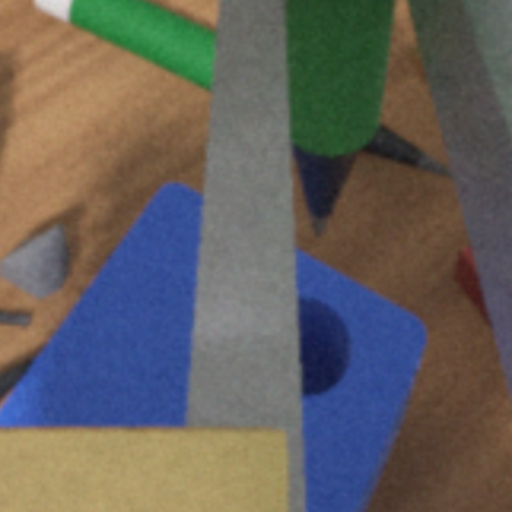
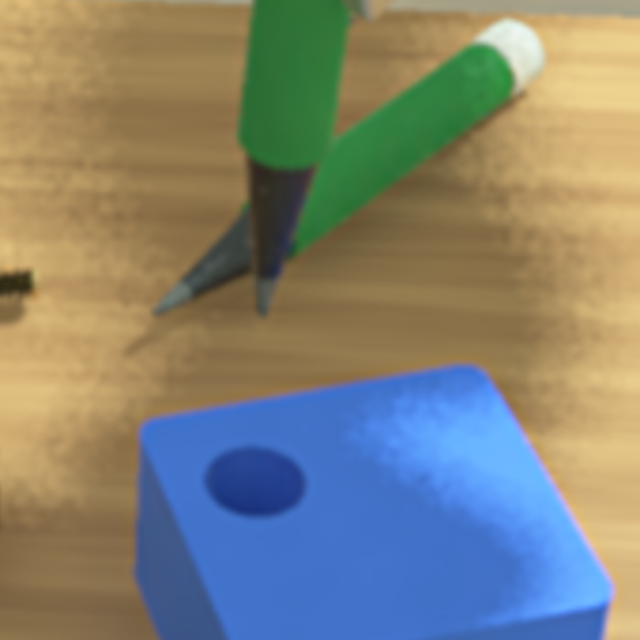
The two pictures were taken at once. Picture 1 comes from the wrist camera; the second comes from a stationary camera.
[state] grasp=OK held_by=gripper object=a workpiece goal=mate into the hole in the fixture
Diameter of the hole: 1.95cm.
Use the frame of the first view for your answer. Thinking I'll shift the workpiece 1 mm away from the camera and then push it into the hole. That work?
Not yet. That move goes the wrong way. Move the workpiece 1 mm toward the camera. Then slide it straight in.
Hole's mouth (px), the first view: (304, 345)
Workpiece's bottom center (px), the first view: (318, 232)
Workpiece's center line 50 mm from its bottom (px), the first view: (330, 67)
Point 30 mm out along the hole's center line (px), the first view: (314, 272)
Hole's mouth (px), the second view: (255, 481)
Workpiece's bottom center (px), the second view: (261, 314)
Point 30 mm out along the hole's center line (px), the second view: (263, 360)
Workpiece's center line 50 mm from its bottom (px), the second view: (290, 90)
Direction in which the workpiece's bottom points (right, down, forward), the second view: [-0.06, 0.83, 0.56]
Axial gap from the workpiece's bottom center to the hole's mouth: 42 mm
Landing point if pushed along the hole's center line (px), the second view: (249, 485)
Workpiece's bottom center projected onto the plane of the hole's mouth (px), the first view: (304, 337)
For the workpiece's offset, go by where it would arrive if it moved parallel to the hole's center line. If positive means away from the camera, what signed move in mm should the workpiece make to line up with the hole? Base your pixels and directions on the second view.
+1 mm
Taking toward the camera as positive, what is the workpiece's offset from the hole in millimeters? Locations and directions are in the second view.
1 mm
